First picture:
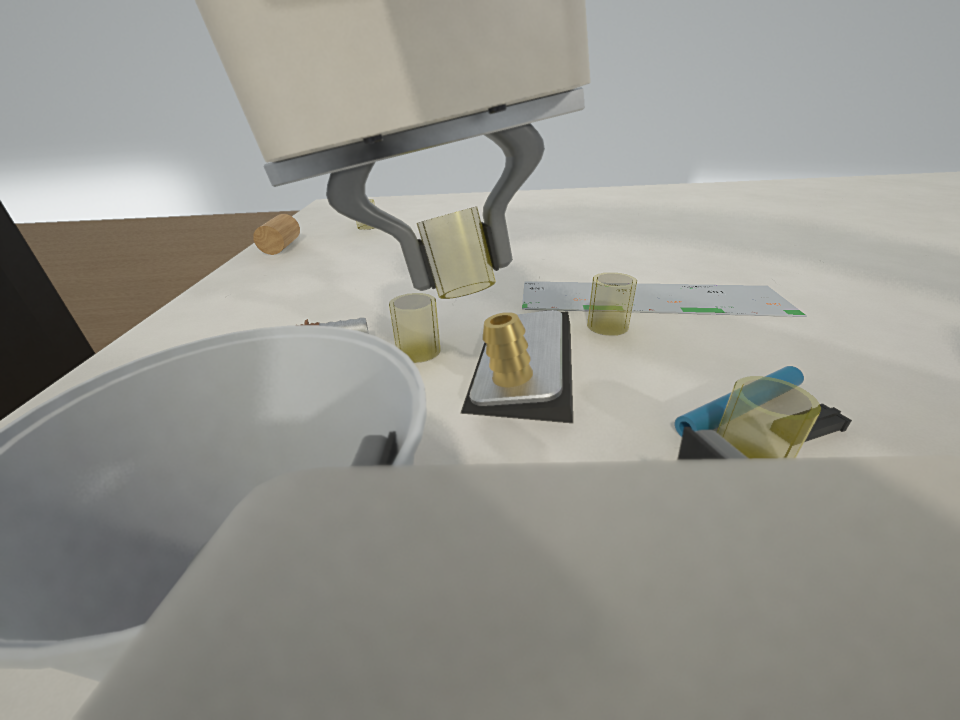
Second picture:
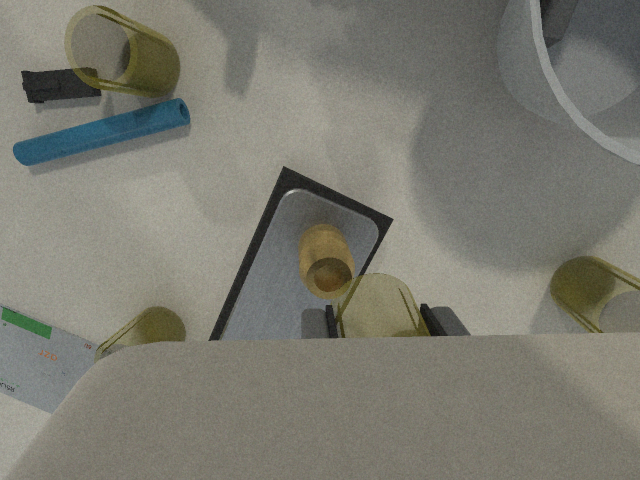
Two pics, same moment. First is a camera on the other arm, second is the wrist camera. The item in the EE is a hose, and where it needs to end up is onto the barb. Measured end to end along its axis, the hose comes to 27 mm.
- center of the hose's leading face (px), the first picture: x=467, y=289
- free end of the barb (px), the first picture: x=500, y=319
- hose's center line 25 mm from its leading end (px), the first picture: x=448, y=220
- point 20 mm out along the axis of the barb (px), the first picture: x=490, y=270
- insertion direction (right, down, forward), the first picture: [0.21, 0.85, 0.49]
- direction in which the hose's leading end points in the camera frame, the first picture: [0.25, 0.90, 0.34]
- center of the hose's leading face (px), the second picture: x=371, y=307
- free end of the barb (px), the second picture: x=328, y=278
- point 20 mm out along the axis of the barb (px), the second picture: x=336, y=313
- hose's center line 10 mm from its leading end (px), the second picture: x=378, y=334
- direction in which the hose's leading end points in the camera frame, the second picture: [-0.06, -0.49, 0.87]
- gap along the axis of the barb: 15.0 mm
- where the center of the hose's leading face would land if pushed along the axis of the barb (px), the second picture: x=361, y=282
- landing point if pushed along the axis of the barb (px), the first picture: x=476, y=326
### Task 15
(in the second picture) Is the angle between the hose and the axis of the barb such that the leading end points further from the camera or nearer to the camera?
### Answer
nearer
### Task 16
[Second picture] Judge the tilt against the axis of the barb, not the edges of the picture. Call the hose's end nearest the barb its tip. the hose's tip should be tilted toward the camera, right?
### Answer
no
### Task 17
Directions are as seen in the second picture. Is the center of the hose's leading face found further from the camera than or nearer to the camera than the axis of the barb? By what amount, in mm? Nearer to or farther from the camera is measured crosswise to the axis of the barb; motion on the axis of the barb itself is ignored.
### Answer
further, 4.0 mm
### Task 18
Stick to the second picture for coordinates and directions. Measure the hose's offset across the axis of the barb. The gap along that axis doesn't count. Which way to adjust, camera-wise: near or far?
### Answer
Near.
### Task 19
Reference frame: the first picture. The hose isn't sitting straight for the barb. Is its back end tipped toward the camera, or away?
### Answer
Away
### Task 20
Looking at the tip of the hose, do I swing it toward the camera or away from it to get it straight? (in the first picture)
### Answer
Away
